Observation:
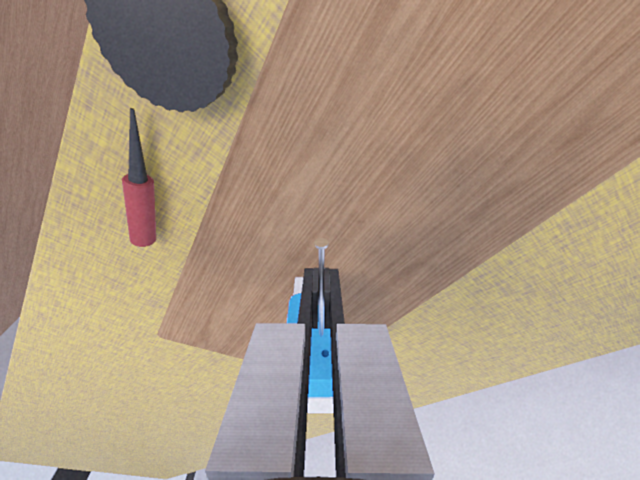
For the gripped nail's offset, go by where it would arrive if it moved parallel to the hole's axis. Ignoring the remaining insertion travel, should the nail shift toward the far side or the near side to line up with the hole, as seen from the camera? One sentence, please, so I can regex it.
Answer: It should shift toward the far side.

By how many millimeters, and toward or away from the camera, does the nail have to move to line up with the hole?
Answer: 1.1 mm away from the camera.

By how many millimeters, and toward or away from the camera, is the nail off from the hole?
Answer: 1.1 mm toward the camera.

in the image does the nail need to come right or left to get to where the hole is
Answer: right

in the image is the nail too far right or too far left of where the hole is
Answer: too far left

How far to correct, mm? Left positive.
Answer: -2.5 mm
